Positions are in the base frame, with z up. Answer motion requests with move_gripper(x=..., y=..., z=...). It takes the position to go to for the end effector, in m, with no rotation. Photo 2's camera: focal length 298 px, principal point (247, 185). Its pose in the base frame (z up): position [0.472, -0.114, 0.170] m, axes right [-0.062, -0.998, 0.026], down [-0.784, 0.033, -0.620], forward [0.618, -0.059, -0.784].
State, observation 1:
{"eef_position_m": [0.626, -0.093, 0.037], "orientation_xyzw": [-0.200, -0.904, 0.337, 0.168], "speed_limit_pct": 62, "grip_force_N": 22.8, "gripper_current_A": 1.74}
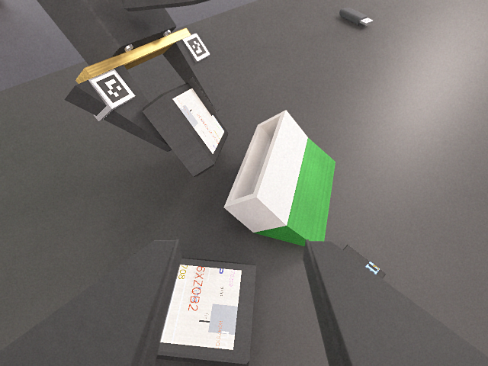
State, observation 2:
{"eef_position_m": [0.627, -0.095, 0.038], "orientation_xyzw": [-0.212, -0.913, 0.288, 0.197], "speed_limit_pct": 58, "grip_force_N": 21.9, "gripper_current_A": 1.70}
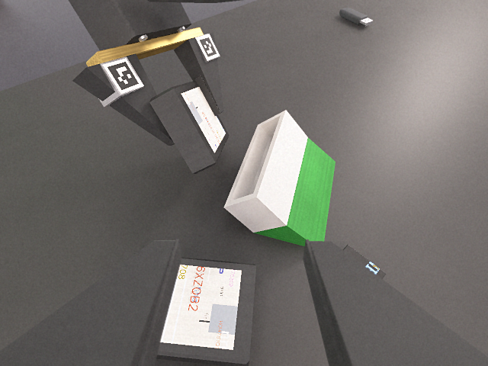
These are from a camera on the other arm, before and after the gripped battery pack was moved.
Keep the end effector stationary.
move_gripper(x=0.627, y=-0.095, z=0.038)
